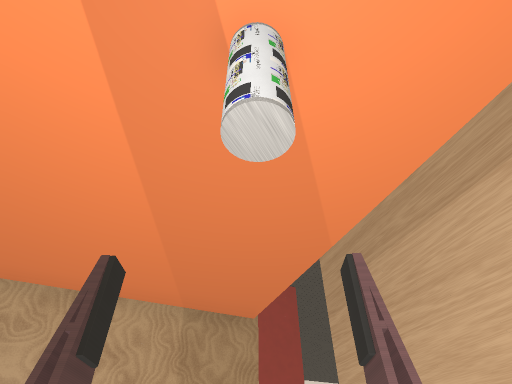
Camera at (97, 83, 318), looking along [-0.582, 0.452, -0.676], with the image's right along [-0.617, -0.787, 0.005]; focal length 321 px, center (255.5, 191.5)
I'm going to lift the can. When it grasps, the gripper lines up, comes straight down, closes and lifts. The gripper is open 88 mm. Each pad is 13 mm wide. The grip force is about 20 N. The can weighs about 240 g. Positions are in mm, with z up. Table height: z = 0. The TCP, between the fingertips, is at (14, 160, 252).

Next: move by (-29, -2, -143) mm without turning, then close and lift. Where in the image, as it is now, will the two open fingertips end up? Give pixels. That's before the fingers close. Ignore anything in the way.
(209, 108) and (327, 107)

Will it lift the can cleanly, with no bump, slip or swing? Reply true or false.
true

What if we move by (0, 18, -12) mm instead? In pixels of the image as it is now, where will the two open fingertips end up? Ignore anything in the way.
(105, 252) and (301, 250)

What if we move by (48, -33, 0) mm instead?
(39, 149) and (374, 146)
